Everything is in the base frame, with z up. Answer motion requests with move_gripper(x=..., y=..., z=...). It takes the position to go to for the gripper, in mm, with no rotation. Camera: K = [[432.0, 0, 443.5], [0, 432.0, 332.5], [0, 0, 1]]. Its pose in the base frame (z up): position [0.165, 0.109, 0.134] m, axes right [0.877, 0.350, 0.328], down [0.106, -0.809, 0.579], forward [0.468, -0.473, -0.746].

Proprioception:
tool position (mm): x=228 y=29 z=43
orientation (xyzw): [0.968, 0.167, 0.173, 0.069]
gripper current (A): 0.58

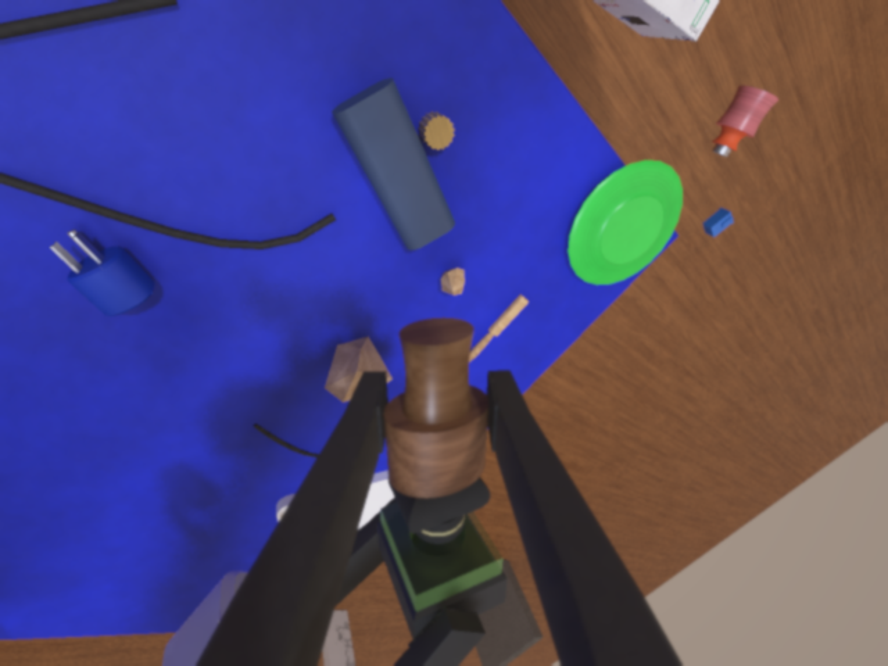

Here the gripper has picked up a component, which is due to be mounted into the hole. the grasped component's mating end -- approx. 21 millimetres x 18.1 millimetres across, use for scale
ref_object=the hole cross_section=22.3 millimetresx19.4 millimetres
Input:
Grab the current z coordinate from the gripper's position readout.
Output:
43

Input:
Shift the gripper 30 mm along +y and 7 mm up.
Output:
move_gripper(x=228, y=59, z=50)
